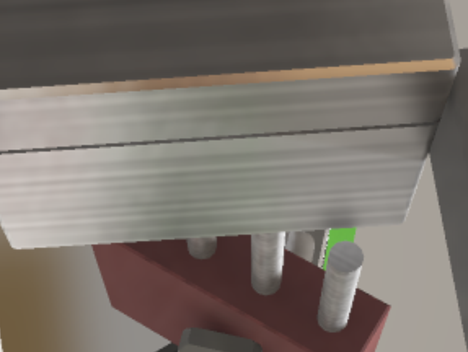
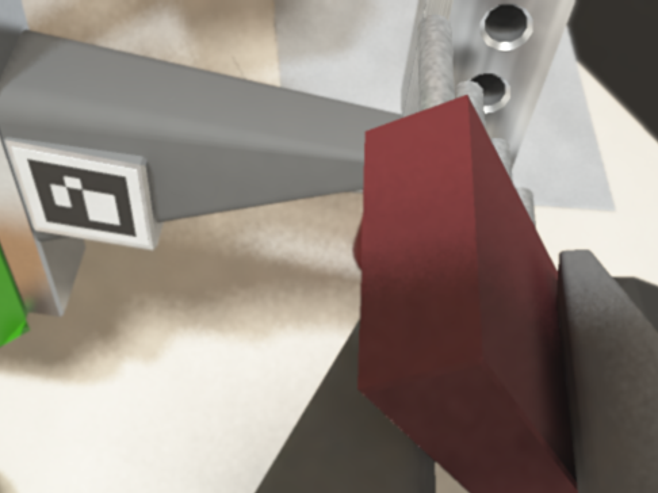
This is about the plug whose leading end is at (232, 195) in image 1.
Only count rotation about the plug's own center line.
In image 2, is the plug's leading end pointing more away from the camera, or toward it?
away

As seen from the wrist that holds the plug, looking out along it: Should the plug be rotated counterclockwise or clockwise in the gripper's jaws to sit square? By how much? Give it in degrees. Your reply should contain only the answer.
clockwise, 18.5°
